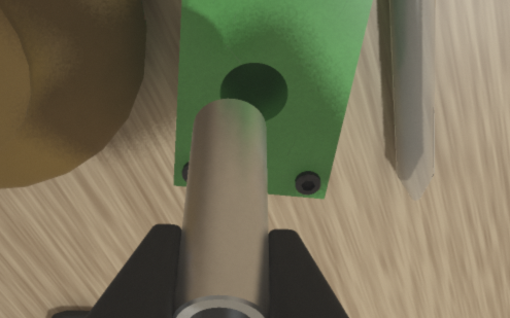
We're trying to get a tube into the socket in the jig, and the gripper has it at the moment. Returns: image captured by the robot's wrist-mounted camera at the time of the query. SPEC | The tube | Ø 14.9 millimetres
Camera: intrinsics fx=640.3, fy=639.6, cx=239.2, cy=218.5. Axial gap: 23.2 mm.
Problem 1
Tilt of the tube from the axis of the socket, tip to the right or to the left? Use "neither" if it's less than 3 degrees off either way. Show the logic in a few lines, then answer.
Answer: Tip at [229, 128]
30 mm back along its center line: [224, 236]
If it were straight, that would be at [225, 225]
The difference has a component of 0.5 px to the left
At about 5.89 px/mm, that's 0.5 / 5.89 = 0.1 mm
Its back end leans asin(0.1 / 30) = 0° that way
=> neither
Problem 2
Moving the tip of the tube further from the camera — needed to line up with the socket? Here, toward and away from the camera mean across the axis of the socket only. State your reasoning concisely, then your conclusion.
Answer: Tip at [229, 128], socket at [253, 93]
Gap along the axis ≈ 23.2 mm
Pushed straight in, it lands at [232, 74]
Its miss has a component of 18.7 px nearer to the camera
Scale that way ≈ 3.83 px/mm
Offset = 18.7 / 3.83 = 4.9 mm
=> Yes
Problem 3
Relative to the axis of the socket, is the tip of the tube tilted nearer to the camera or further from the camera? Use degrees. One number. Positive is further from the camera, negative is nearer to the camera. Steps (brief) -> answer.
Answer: If it were straight, the tube would be seen about 32° from end-on
It's seen about 38° from end-on
Its back end leans 38 - 32 = 6° further from the camera, so its tip points nearer to the camera
=> -6
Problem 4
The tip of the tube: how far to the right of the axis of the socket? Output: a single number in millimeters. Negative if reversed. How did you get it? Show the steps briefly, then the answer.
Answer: Tip at [229, 128], socket at [253, 93]
Gap along the axis ≈ 23.2 mm
Pushed straight in, it lands at [232, 74]
Its miss has a component of 22.1 px to the left
Scale that way ≈ 4.27 px/mm
Offset = 22.1 / 4.27 = 5.2 mm
=> -5.2
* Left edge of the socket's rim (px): [219, 93]
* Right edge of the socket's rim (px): [287, 94]
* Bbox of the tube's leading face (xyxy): [193, 98, 266, 156]
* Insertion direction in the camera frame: [0.01, -0.65, 0.76]
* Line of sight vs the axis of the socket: 29 degrees
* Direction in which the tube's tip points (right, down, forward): [0.02, -0.72, 0.70]
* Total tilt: 5 degrees
